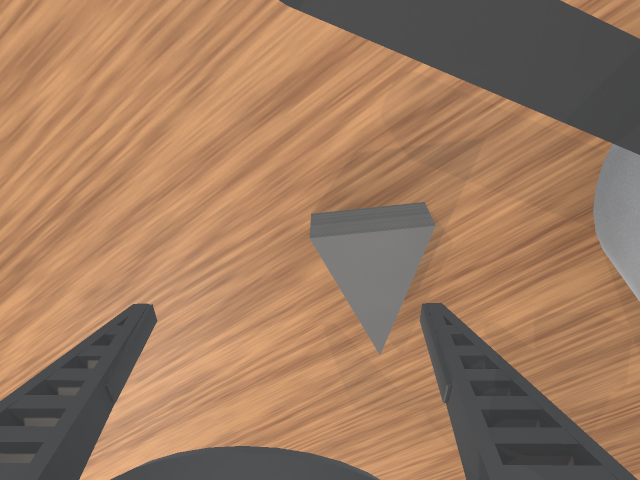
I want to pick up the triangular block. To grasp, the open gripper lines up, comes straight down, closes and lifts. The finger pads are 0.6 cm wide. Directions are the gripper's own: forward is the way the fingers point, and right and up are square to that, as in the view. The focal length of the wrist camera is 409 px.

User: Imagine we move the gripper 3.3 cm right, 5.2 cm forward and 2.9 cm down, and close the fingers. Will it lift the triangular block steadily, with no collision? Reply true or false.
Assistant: false
